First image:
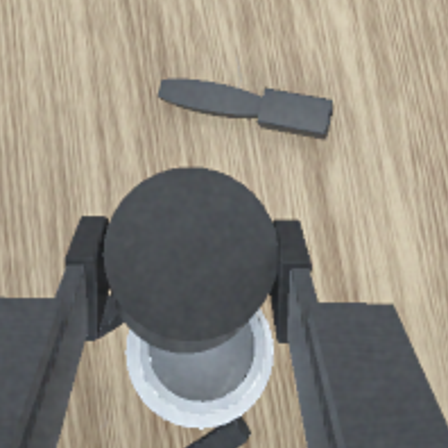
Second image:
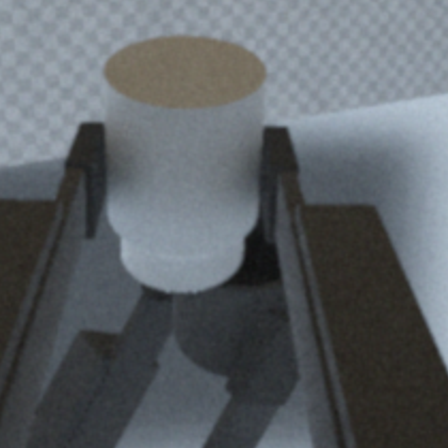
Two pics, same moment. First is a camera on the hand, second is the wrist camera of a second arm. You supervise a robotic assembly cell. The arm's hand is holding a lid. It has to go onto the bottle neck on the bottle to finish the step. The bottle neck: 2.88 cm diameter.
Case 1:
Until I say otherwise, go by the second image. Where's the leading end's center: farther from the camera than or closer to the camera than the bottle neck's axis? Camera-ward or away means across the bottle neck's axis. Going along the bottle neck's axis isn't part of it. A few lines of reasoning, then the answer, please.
Leading end at [243, 241], bottle neck at [182, 251]
Gap along the axis ≈ 0.7 mm
Pushed straight on, it lands at [243, 239]
Its miss has a component of 14.7 px farther from the camera
Scale that way ≈ 2.67 px/mm
Offset = 14.7 / 2.67 = 5.5 mm
So: Farther
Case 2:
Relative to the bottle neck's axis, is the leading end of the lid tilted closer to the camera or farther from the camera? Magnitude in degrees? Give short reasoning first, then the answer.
Leading end at [243, 241]
20 mm back along its center line: [239, 302]
If it were straight, that would be at [239, 304]
The difference has a component of 1.9 px farther from the camera
At about 2.77 px/mm, that's 1.9 / 2.77 = 0.7 mm
Its rear end leans asin(0.7 / 20) = 2° that way, so its leading end points closer to the camera
So: Closer, 2°
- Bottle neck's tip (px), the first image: [201, 345]
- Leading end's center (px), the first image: [185, 275]
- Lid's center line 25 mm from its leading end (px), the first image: [190, 254]
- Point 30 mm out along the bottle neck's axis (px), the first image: [206, 333]
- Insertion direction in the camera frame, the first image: [-0.03, 0.30, 0.95]
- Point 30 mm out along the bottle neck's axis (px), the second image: [180, 345]
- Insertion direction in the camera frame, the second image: [0.04, -0.91, -0.42]
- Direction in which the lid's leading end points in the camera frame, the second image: [0.04, -0.89, -0.45]
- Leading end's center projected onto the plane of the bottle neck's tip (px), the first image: [185, 276]
